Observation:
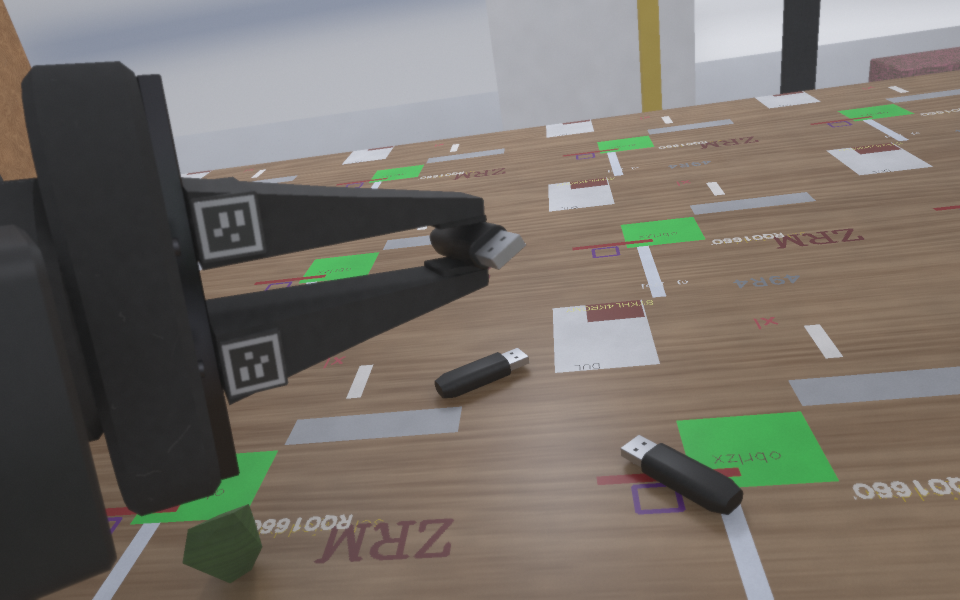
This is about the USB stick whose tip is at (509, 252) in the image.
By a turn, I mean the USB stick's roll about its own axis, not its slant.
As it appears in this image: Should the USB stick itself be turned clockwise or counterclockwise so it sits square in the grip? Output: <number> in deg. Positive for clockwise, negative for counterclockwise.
30
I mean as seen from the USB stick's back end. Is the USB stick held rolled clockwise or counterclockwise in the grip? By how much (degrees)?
clockwise, 30°
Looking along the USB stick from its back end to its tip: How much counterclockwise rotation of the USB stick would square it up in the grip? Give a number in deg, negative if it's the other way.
30
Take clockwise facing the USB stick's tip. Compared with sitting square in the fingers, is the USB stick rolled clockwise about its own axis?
no
